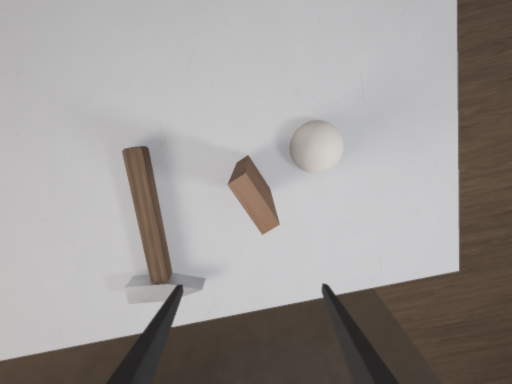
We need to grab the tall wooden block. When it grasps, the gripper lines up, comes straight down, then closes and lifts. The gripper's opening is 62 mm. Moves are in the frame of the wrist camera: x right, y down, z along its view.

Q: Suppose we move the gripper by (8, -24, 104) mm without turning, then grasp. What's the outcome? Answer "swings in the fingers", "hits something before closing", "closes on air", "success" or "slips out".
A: success

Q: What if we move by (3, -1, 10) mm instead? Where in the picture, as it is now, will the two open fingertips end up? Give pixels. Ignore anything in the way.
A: (195, 278) and (323, 277)

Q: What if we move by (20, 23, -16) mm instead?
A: (224, 363) and (384, 361)
